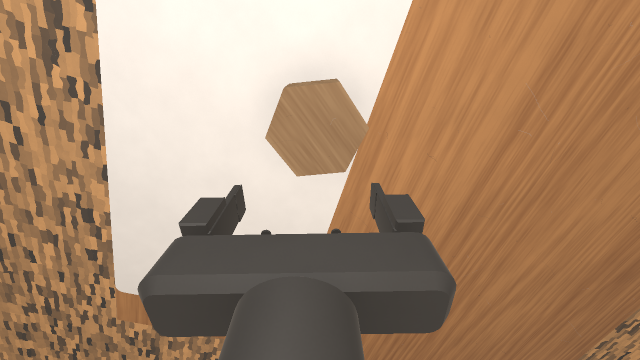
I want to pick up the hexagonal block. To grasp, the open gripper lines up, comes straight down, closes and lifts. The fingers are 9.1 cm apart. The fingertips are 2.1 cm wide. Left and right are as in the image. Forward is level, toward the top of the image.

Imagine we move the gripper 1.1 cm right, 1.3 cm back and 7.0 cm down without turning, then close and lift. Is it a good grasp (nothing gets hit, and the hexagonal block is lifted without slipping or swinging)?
No

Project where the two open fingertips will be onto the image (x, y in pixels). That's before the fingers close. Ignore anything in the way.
(275, 174) and (367, 173)

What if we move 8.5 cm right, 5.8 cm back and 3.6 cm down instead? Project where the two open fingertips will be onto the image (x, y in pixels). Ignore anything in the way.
(352, 231) and (448, 230)

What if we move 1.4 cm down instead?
(248, 188) and (366, 186)
